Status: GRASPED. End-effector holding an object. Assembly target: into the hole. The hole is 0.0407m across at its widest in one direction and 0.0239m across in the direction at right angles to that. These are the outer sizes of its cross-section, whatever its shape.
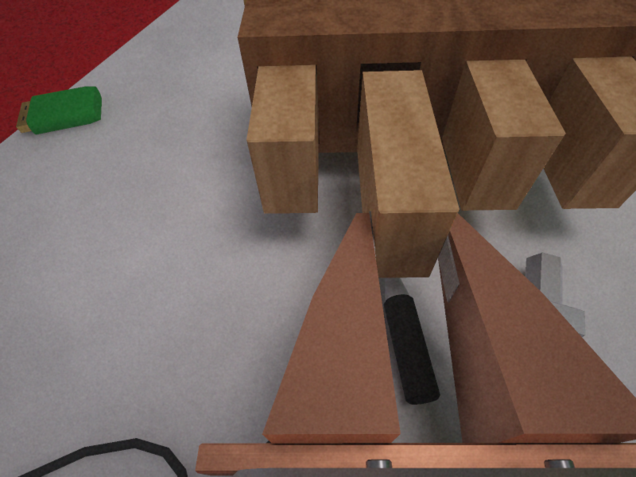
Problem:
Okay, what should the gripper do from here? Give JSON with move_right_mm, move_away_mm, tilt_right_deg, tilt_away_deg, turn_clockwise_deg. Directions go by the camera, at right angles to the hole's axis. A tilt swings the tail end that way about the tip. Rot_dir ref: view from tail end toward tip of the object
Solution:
{"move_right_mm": -0.1, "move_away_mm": 0.0, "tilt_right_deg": 0, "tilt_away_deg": 0, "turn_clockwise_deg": 0}
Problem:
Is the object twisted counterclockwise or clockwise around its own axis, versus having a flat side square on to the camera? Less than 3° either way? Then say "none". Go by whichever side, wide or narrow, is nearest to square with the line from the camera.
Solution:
Clockwise
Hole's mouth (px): [384, 106]
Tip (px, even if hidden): [386, 113]
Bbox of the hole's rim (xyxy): [355, 62, 421, 143]
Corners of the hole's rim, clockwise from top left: [360, 63], [421, 62], [404, 142], [355, 143]
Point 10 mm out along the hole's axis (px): [387, 121]
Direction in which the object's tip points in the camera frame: [0.00, -0.82, 0.57]
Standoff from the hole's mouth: 4.4 mm
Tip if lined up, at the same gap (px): [385, 113]
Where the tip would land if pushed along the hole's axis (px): [385, 106]
